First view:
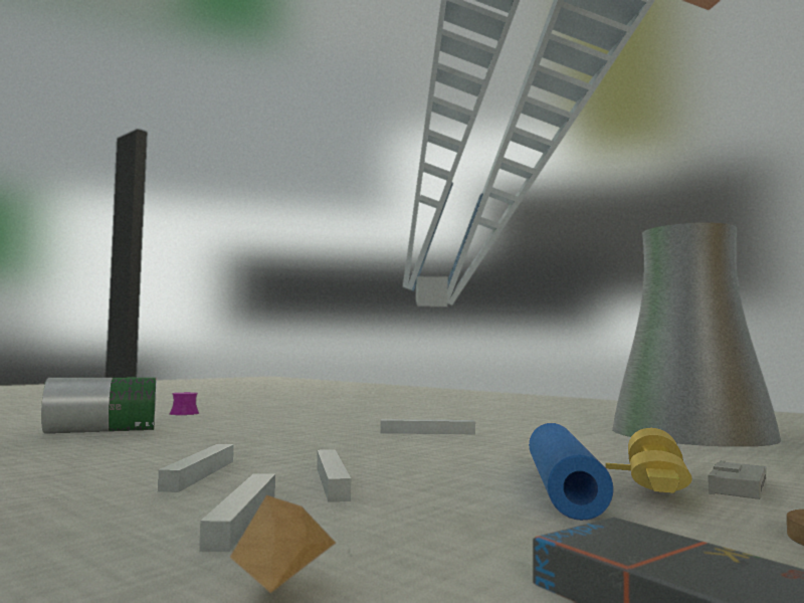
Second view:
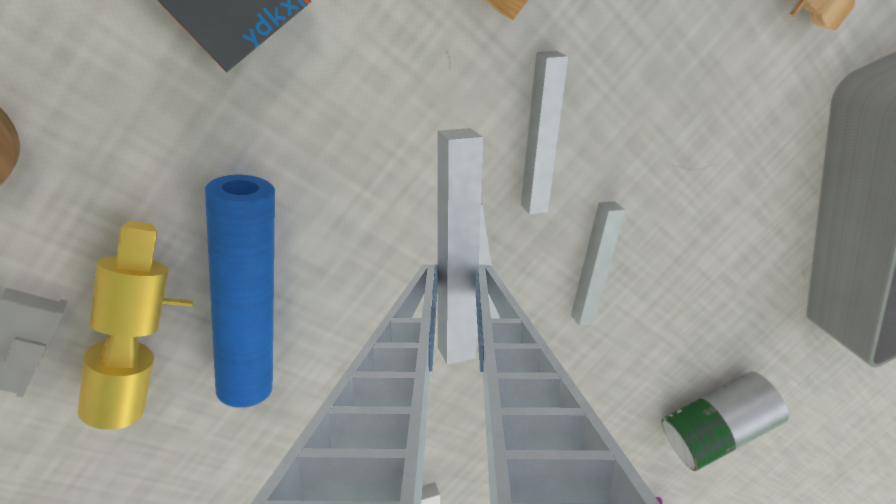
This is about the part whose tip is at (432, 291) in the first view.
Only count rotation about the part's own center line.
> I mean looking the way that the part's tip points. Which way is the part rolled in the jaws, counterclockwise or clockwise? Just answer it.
clockwise
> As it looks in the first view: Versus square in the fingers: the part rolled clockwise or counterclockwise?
counterclockwise
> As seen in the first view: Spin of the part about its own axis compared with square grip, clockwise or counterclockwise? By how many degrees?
20 degrees counterclockwise
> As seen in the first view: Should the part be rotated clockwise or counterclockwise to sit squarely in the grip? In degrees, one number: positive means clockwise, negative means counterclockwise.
20
